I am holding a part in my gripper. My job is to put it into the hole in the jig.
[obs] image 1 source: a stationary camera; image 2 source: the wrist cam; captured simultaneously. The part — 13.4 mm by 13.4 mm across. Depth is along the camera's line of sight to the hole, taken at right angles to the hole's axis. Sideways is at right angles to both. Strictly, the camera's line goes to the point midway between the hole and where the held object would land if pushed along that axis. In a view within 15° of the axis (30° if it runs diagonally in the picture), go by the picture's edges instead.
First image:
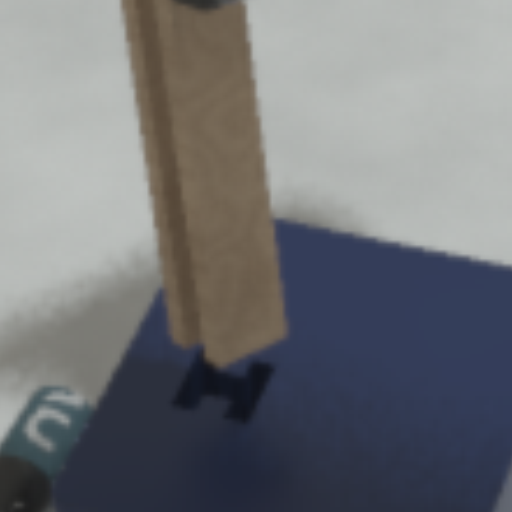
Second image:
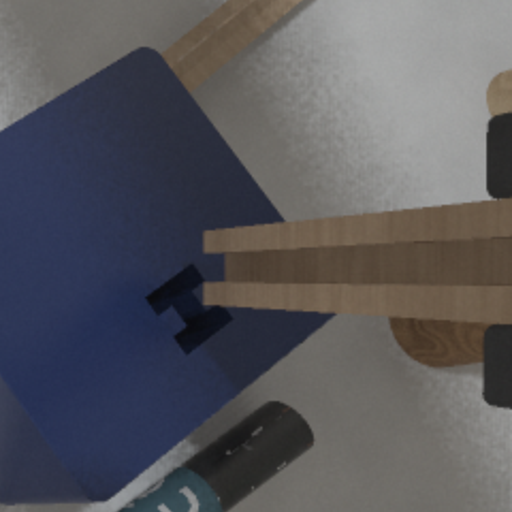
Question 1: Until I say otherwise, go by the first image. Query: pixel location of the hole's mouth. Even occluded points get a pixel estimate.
(223, 385)

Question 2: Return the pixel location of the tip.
(229, 338)

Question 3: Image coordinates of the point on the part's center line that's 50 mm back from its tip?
(189, 48)

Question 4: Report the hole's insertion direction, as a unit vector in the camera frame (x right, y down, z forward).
[0.06, 0.70, 0.71]

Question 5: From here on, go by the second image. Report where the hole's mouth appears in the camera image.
(189, 308)

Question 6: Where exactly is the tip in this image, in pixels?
(239, 267)

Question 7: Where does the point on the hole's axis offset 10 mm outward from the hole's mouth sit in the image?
(222, 295)

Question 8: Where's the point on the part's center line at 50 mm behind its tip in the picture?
(469, 262)

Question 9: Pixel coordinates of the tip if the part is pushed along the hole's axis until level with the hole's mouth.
(190, 288)

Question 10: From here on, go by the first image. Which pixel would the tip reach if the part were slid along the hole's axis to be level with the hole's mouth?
(234, 401)

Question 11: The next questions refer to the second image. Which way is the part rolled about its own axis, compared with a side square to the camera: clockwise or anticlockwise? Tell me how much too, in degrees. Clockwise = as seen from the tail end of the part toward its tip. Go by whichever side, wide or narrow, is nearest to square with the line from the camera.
0°

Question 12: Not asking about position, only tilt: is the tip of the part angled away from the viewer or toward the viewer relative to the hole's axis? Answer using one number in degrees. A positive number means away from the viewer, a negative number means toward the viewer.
+13

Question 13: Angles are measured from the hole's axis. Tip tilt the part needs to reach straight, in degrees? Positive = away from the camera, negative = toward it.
-13°

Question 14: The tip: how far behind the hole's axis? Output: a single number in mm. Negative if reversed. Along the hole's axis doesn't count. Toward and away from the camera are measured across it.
+2.2

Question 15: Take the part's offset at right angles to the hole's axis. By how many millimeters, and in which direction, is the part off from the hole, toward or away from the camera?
2.2 mm away from the camera

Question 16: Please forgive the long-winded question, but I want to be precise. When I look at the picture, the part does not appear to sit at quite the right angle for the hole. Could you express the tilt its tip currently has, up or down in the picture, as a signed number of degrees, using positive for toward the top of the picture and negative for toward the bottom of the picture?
+12°

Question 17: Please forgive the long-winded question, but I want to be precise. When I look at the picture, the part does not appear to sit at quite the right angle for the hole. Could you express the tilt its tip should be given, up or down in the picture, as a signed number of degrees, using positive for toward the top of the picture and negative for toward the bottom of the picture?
-12°

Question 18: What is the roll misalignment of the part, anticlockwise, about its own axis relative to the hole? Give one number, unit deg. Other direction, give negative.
-31

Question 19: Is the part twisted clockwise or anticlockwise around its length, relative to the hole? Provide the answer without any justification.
clockwise
